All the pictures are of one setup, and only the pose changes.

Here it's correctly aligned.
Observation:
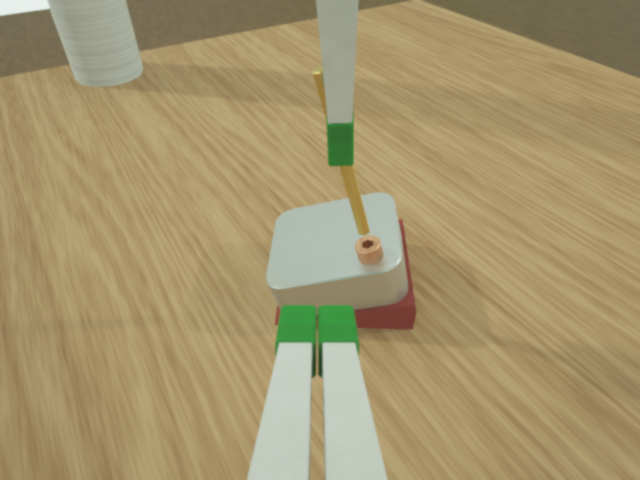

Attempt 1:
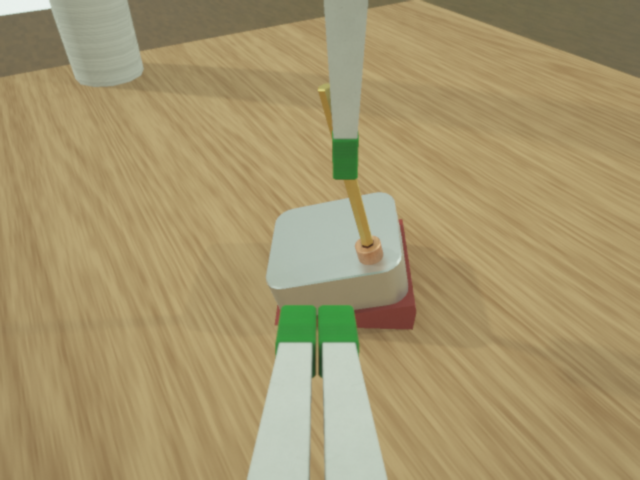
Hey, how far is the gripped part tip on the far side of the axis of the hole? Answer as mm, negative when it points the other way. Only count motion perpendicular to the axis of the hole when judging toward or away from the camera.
0.0
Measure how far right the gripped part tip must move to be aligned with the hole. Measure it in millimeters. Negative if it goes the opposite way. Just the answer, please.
-0.2
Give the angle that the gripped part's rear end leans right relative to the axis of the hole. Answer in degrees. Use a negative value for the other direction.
0

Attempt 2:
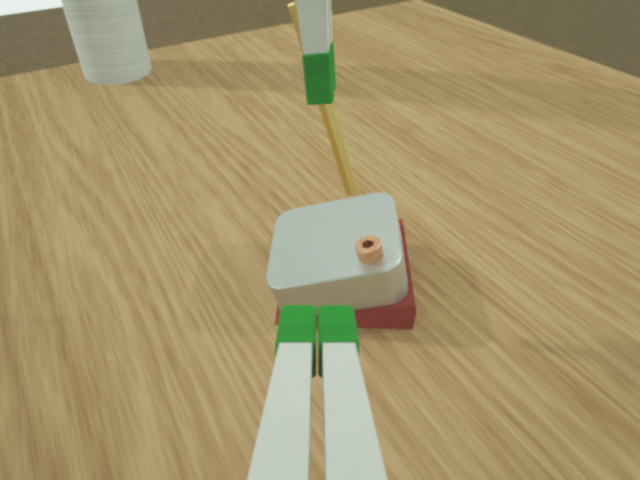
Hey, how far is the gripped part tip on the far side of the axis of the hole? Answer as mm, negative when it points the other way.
3.0
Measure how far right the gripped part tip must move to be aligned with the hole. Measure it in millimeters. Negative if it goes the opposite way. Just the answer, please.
0.4
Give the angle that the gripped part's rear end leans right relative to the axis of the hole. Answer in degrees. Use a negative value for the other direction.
-1

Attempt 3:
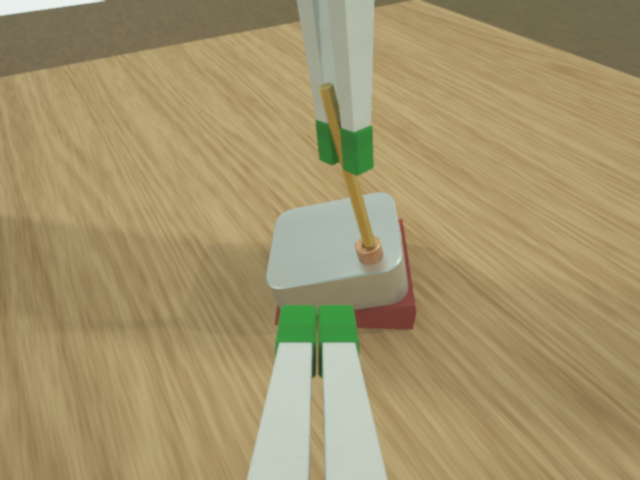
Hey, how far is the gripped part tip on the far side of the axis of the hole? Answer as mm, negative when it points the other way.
-1.7
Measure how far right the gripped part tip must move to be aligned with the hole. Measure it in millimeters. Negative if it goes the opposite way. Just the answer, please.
-0.7
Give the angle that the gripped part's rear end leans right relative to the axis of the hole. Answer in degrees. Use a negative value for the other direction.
0

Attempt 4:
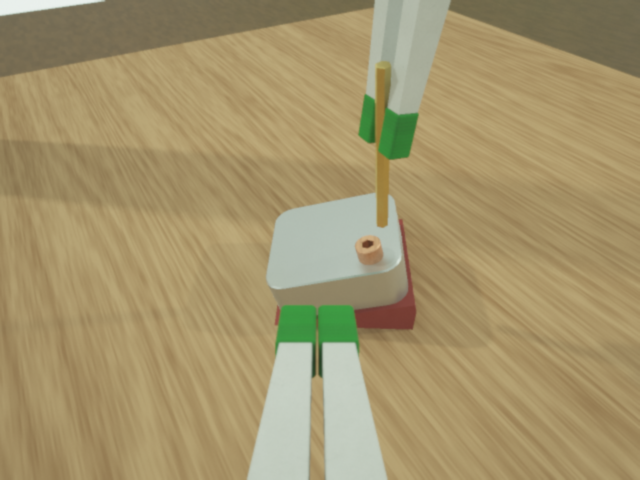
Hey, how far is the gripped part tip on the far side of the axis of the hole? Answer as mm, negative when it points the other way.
4.5
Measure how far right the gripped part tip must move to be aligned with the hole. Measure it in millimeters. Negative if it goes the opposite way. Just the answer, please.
-8.6
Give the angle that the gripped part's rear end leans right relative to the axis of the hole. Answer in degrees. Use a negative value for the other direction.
10

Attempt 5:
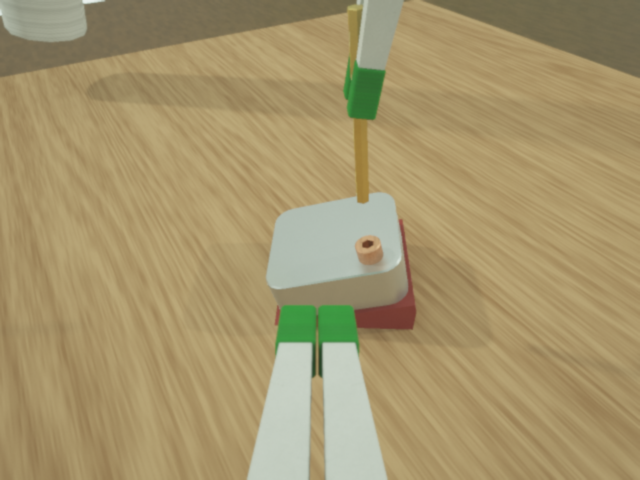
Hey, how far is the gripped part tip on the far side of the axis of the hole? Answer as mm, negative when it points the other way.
-0.6
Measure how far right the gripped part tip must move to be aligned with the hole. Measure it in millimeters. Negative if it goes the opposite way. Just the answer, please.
-2.9
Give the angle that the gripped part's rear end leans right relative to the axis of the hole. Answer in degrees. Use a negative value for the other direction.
10

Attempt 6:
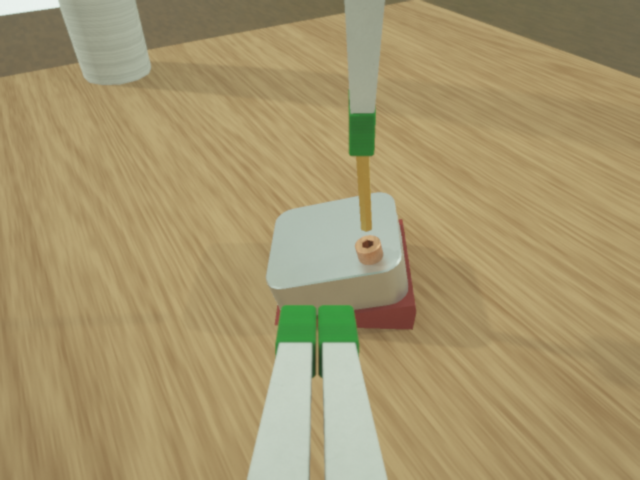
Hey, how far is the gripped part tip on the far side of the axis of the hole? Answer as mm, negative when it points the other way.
1.6
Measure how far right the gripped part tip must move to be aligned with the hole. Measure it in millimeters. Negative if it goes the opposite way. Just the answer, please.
-1.4
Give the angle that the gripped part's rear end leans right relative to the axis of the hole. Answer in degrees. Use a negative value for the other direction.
9

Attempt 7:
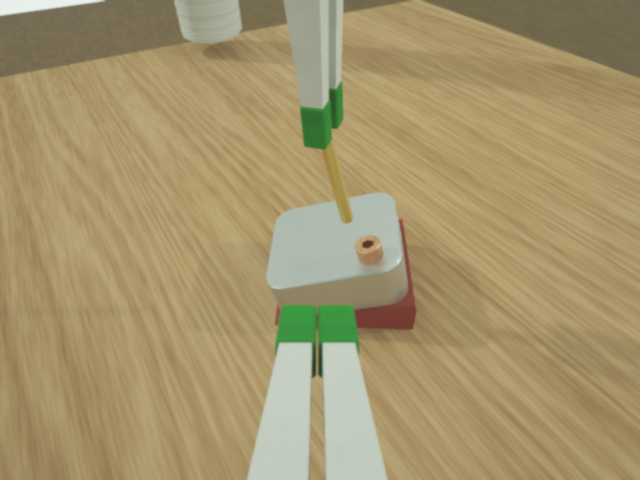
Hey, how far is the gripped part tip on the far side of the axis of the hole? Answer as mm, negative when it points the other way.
6.7
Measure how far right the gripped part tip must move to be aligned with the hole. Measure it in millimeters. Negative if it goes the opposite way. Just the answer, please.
5.8
